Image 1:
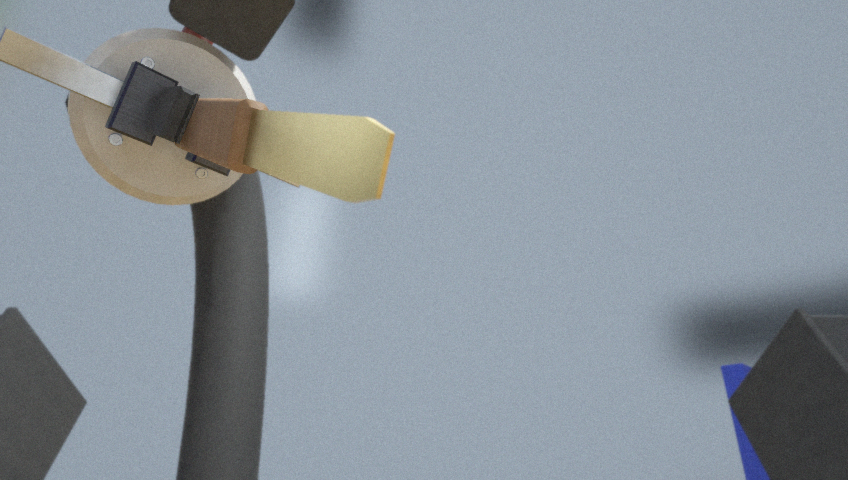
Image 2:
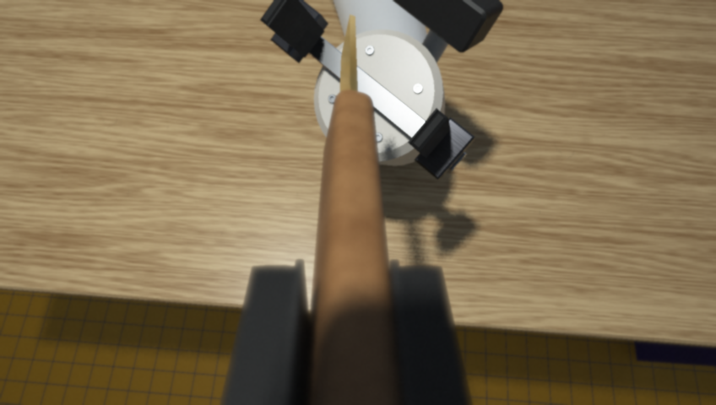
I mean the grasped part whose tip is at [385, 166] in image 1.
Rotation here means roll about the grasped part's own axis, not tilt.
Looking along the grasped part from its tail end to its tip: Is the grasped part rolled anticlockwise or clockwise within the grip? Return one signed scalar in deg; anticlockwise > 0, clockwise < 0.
-12
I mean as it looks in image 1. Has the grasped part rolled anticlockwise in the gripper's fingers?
yes
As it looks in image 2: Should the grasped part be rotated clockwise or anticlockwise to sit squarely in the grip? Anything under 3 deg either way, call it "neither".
anticlockwise
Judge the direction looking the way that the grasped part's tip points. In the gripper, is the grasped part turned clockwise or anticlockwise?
clockwise
